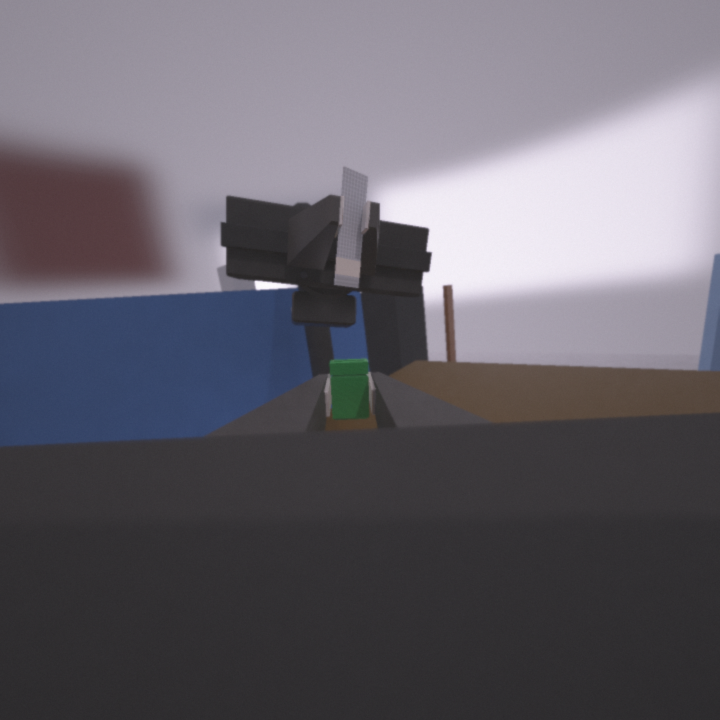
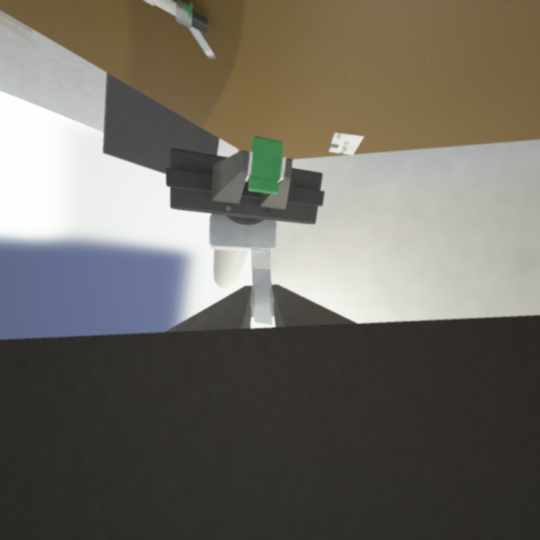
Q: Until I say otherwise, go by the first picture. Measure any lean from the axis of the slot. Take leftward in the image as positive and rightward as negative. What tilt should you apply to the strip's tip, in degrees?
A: -7°

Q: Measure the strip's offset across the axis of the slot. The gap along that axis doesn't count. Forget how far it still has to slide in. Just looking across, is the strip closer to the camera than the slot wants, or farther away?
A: farther away

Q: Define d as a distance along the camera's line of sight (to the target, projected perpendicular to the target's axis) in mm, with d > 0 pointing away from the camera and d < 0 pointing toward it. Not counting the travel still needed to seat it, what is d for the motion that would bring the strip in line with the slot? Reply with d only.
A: -6.6
